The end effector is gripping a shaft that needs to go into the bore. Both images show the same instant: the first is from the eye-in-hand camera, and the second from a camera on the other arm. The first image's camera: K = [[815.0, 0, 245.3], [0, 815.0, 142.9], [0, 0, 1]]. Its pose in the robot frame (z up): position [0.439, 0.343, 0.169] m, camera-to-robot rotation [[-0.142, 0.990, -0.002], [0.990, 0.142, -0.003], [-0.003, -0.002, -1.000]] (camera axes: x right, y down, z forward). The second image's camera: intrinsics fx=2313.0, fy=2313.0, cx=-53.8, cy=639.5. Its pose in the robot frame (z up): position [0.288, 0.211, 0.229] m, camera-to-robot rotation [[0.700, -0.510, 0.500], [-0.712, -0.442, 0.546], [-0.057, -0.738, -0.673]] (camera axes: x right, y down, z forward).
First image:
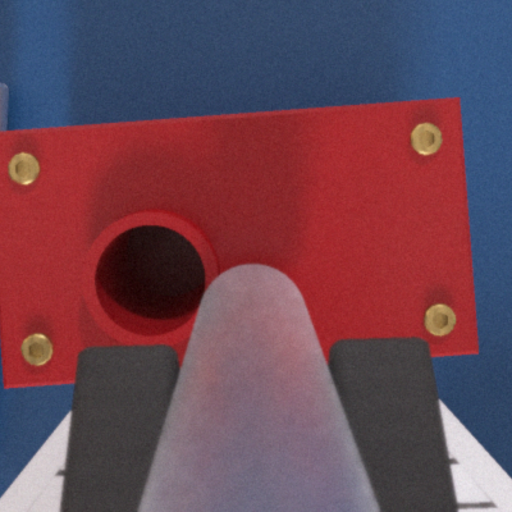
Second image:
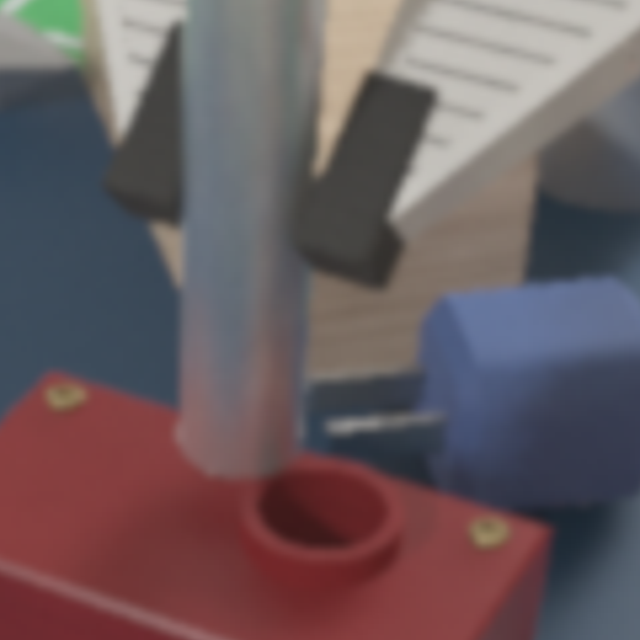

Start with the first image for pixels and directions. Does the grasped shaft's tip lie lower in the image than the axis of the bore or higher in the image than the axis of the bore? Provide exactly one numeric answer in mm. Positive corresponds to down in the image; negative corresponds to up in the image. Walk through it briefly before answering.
Tip at (252, 316), bore at (150, 280)
Gap along the axis ≈ 0.1 mm
Pushed straight in, it lands at (252, 316)
Its miss has a component of 35.9 px down in the image
Scale that way ≈ 7.41 px/mm
Offset = 35.9 / 7.41 = 4.8 mm
Final answer: 4.8

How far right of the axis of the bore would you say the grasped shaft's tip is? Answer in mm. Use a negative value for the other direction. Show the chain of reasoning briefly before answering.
Tip at (252, 316), bore at (150, 280)
Gap along the axis ≈ 0.1 mm
Pushed straight in, it lands at (252, 316)
Its miss has a component of 102.3 px right
Scale that way ≈ 7.4 px/mm
Offset = 102.3 / 7.4 = 13.8 mm
Final answer: 13.8
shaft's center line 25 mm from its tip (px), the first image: (254, 367)
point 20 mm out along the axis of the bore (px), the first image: (128, 310)
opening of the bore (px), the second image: (322, 508)
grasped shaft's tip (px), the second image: (240, 446)
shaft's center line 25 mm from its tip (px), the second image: (247, 268)
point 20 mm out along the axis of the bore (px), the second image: (332, 366)
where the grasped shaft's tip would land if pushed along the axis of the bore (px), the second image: (240, 447)
